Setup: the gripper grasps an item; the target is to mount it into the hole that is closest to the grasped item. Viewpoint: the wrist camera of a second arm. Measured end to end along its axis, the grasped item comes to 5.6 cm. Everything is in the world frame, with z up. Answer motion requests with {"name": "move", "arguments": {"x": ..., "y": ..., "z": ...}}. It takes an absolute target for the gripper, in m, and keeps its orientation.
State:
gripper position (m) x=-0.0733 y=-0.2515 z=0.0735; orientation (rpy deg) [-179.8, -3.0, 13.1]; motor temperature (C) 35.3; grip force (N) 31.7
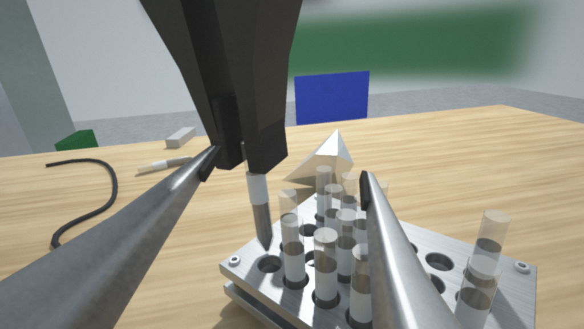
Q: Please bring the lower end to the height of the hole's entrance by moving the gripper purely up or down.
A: {"name": "move", "arguments": {"x": -0.0733, "y": -0.2515, "z": 0.0721}}
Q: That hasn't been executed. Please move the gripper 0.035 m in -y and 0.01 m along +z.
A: {"name": "move", "arguments": {"x": -0.0733, "y": -0.2865, "z": 0.0835}}
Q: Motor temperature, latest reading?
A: 35.3 C
